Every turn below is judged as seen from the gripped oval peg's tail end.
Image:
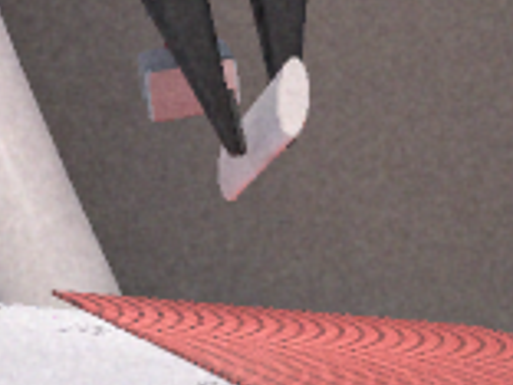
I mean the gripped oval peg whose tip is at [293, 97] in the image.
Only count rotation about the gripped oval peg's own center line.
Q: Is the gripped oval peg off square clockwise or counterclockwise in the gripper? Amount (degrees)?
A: Counterclockwise, 15 deg
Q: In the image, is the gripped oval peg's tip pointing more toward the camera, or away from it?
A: Toward
